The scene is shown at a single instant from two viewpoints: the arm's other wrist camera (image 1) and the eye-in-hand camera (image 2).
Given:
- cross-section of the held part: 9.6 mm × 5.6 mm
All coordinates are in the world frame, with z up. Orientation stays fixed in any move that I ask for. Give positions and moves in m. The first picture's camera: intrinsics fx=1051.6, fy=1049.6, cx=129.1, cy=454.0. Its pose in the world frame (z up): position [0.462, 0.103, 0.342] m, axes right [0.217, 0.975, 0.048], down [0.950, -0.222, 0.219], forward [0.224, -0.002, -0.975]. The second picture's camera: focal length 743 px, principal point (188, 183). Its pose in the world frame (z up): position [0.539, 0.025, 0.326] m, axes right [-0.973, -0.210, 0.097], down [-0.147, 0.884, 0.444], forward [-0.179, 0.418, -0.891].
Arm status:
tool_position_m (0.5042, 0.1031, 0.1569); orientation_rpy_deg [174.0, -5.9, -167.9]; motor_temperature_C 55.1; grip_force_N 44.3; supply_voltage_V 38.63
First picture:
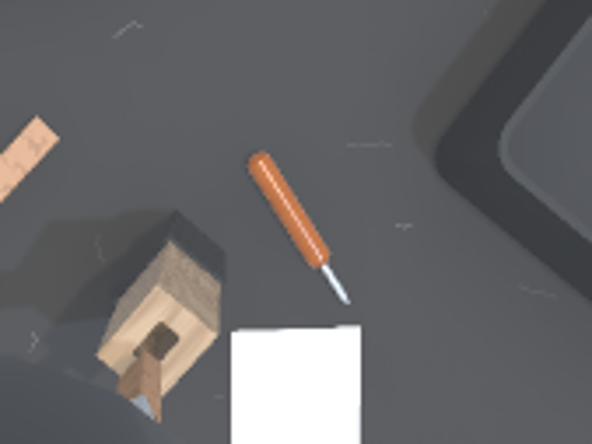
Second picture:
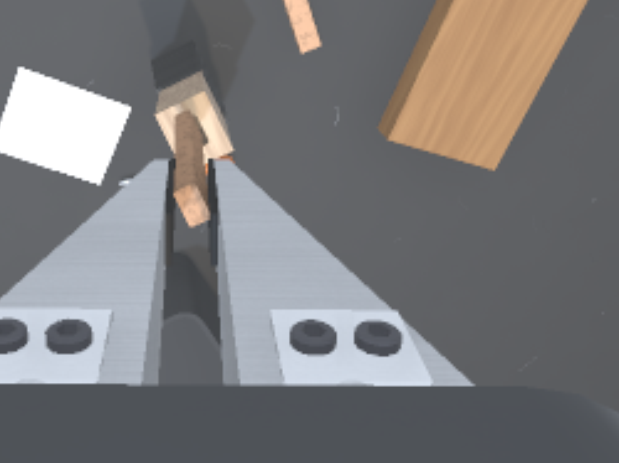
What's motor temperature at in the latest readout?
55.1 C
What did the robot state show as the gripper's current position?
(0.5042, 0.1031, 0.1569)
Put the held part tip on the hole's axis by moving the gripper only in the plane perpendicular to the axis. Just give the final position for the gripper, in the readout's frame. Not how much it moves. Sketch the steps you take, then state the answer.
Now at (0.5042, 0.1031, 0.1569)
Move by (-0.0030, 0.0037, 0.0010)
x: 0.5042 - 0.0030 = 0.5012
y: 0.1031 + 0.0037 = 0.1068
z: 0.1569 + 0.0010 = 0.1579
So: (0.5012, 0.1068, 0.1579)
